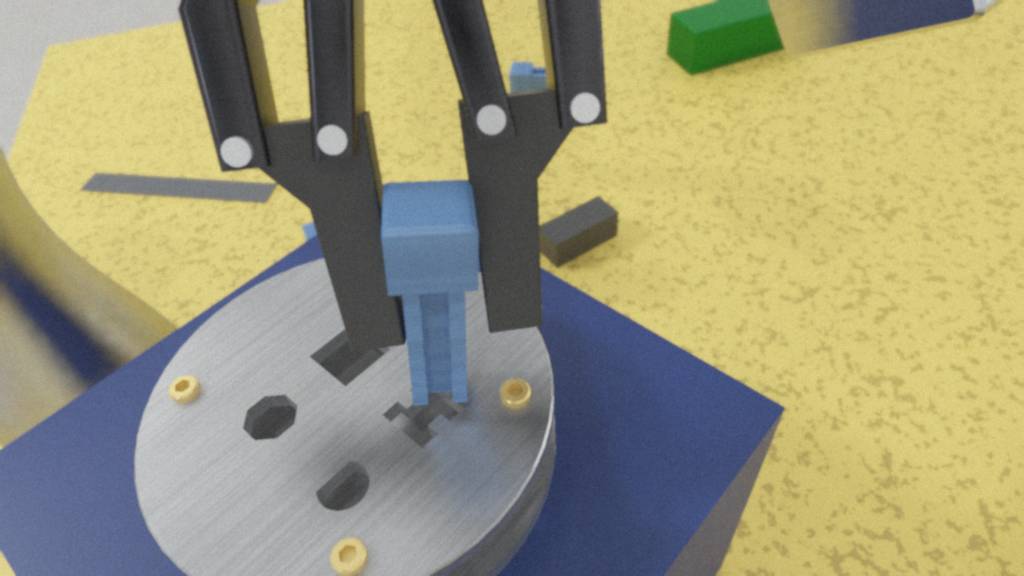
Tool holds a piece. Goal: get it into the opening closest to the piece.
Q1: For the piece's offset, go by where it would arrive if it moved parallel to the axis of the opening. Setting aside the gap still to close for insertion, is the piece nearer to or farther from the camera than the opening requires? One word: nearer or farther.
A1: farther
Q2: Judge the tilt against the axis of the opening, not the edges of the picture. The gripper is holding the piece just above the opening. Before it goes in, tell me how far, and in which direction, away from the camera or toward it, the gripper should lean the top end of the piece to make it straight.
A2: 4 degrees, toward the camera
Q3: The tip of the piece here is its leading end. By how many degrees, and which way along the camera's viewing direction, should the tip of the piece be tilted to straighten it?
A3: 4° away from the camera
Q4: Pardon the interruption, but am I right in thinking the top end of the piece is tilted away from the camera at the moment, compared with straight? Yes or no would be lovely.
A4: Yes
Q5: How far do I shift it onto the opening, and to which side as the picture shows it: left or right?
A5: 4.5 mm to the left
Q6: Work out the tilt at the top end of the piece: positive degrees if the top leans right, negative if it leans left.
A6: +7°
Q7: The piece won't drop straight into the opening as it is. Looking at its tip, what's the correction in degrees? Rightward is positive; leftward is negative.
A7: +7°
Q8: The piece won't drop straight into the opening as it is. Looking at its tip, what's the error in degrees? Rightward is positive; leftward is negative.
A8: -7°
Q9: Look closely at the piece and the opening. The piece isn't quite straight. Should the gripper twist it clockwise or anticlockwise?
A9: anticlockwise
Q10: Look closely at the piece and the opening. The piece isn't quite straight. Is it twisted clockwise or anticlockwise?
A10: clockwise
